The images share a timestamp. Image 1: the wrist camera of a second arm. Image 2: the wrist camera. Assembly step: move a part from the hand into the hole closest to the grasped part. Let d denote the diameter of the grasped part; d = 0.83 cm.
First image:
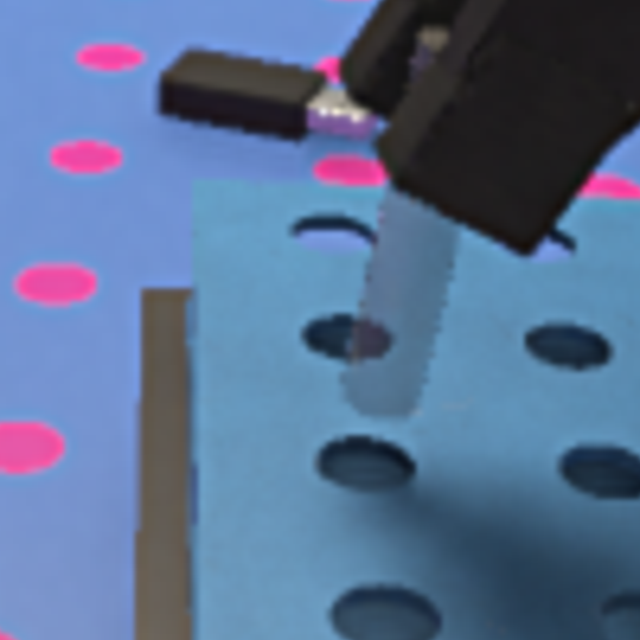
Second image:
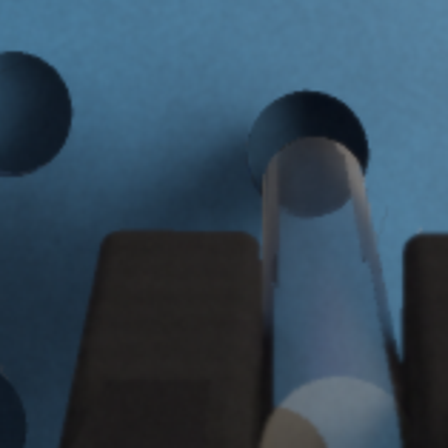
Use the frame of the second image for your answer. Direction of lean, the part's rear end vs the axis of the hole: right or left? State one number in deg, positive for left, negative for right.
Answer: -2
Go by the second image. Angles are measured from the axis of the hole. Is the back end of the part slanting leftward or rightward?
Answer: It slants rightward.
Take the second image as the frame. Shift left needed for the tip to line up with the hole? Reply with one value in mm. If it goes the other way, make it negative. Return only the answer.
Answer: 0.5
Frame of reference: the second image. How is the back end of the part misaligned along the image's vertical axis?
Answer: Tilted down
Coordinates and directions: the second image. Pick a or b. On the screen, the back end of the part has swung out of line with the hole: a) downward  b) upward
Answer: a
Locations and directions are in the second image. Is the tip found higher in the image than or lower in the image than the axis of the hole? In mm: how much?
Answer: 0.9 mm lower
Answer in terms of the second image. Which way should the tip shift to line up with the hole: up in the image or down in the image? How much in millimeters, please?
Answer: 0.9 mm up
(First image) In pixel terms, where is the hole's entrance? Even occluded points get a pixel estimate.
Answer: (365, 463)
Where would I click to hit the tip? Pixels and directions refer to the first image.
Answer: (378, 401)
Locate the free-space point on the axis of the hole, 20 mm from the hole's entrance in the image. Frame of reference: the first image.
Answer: (381, 298)
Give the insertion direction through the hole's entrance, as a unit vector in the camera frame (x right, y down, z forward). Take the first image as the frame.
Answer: [-0.03, 0.78, 0.63]
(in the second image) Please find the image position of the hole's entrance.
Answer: (307, 153)
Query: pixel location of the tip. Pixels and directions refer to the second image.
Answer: (313, 183)
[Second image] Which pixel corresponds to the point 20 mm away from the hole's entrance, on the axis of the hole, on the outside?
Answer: (306, 210)
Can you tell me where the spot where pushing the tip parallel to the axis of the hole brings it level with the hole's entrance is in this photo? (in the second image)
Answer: (313, 164)
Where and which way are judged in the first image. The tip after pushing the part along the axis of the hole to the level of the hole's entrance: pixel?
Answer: (372, 460)
